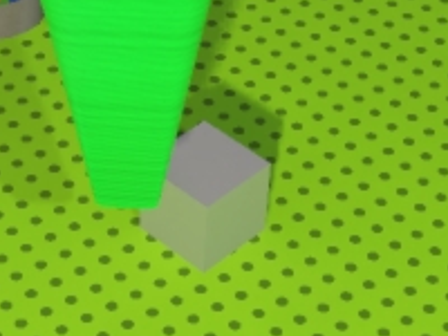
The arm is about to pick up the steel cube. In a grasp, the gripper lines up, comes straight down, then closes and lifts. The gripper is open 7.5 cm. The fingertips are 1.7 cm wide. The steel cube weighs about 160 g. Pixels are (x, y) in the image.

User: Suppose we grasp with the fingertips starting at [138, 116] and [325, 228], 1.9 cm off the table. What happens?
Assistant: It's held firmly, and lifts cleanly.
